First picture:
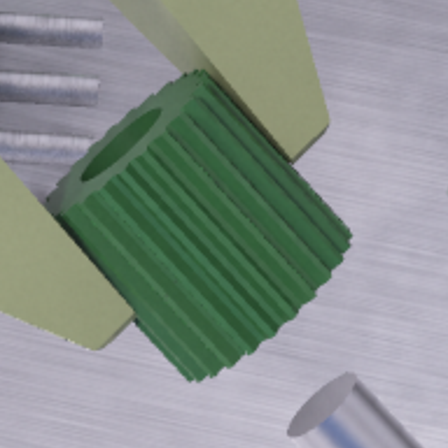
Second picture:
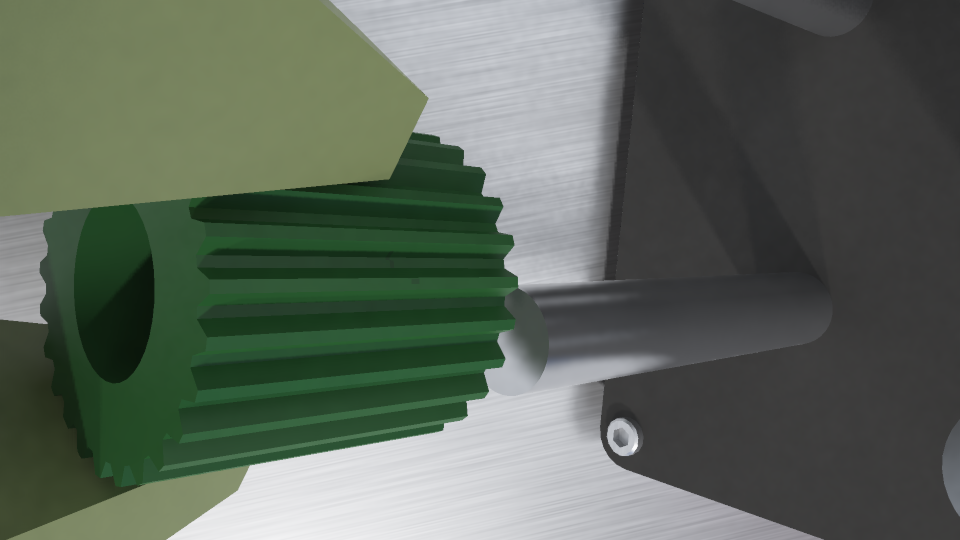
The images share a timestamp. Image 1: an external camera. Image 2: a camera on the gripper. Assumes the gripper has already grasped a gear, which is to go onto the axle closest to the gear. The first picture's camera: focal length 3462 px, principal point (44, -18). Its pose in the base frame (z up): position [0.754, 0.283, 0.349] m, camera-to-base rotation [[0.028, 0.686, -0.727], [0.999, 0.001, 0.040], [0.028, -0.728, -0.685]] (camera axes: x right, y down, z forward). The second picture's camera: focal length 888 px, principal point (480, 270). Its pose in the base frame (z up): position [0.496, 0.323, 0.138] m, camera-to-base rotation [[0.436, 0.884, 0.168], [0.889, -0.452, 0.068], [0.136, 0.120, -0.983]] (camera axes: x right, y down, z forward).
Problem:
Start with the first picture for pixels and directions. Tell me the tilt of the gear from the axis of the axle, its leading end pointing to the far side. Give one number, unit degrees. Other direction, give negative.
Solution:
-1

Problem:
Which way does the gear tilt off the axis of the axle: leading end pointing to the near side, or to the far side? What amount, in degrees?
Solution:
near side, 1°

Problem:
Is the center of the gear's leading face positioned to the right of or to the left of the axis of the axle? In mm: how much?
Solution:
right, 3.2 mm

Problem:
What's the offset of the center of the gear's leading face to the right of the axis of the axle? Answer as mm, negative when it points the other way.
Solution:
3.2

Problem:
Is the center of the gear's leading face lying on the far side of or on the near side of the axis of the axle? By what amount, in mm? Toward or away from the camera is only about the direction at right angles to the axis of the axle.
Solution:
far side, 4.4 mm

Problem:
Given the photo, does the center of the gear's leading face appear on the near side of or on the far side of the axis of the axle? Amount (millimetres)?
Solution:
far side, 4.4 mm
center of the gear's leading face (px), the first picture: (267, 304)
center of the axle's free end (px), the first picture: (321, 404)
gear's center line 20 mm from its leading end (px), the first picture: (145, 171)
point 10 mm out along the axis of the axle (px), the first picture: (260, 339)
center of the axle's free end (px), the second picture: (506, 340)
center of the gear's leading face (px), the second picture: (406, 283)
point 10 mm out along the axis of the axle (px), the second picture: (423, 350)
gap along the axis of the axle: 11.0 mm
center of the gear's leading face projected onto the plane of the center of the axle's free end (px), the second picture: (499, 280)
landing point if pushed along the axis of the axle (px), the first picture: (334, 376)
